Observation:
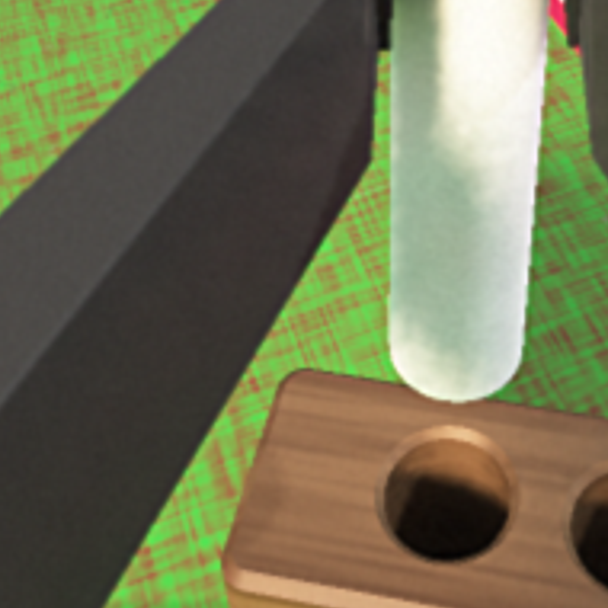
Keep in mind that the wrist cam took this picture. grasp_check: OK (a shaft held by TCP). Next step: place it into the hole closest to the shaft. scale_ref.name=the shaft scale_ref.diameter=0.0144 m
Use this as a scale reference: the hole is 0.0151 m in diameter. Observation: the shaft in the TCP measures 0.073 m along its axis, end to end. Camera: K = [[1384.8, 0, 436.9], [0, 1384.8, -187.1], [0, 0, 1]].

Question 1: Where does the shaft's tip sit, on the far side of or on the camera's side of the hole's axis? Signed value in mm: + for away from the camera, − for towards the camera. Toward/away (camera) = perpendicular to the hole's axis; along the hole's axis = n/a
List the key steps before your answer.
Tip at (455, 342), hole at (447, 492)
Gap along the axis ≈ 26.1 mm
Pushed straight in, it lands at (458, 481)
Its miss has a component of 11.0 px away from the camera
Scale that way ≈ 8.07 px/mm
Offset = 11.0 / 8.07 = 1.4 mm
Answer: 1.4
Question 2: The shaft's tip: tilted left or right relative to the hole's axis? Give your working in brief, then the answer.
Tip at (455, 342)
30 mm back along its center line: (464, 140)
If it were straight, that would be at (452, 146)
The difference has a component of 11.8 px right
At about 10.34 px/mm, that's 11.8 / 10.34 = 1.1 mm
Its top leans asin(1.1 / 30) = 2° that way, so its tip points left
Answer: left
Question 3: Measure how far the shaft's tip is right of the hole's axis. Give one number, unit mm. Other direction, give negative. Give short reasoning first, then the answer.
Tip at (455, 342), hole at (447, 492)
Gap along the axis ≈ 26.1 mm
Pushed straight in, it lands at (458, 481)
Its miss has a component of 11.2 px right
Scale that way ≈ 8.47 px/mm
Offset = 11.2 / 8.47 = 1.3 mm
Answer: 1.3
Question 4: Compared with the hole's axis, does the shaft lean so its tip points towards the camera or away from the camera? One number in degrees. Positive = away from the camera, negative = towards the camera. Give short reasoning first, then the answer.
Tip at (455, 342)
30 mm back along its center line: (464, 140)
If it were straight, that would be at (452, 146)
The difference has a component of 6.3 px away from the camera
At about 7.7 px/mm, that's 6.3 / 7.7 = 0.8 mm
Its top leans asin(0.8 / 30) = 2° that way, so its tip points towards the camera
Answer: -2
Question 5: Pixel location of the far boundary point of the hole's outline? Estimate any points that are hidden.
(446, 433)
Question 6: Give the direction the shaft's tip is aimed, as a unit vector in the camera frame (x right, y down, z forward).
[-0.02, 0.85, 0.52]
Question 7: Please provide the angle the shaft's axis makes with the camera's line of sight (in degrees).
38 degrees
